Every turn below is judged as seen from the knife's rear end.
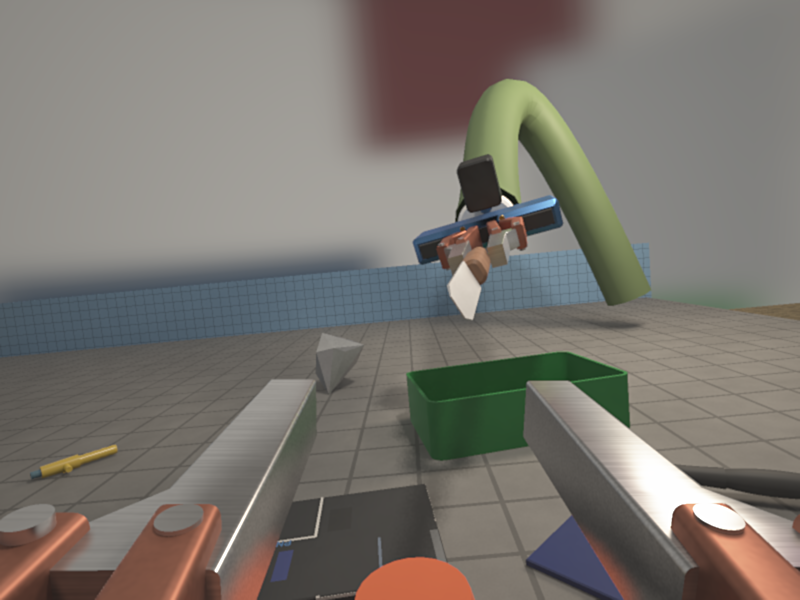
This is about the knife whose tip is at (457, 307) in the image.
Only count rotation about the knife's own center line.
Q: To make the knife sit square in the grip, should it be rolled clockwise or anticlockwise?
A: Anticlockwise

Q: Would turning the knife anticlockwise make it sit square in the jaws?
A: Yes
